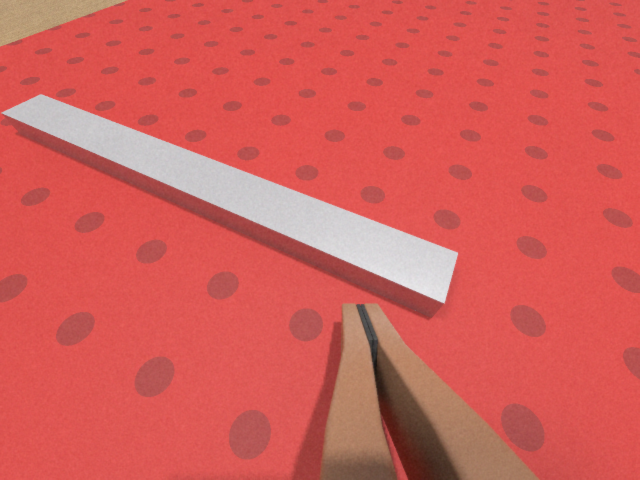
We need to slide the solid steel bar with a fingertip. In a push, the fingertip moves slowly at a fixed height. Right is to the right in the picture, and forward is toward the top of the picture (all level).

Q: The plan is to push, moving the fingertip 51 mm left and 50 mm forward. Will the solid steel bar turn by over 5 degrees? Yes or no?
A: No

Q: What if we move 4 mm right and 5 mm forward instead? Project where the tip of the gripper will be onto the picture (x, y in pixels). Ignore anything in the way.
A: [367, 315]
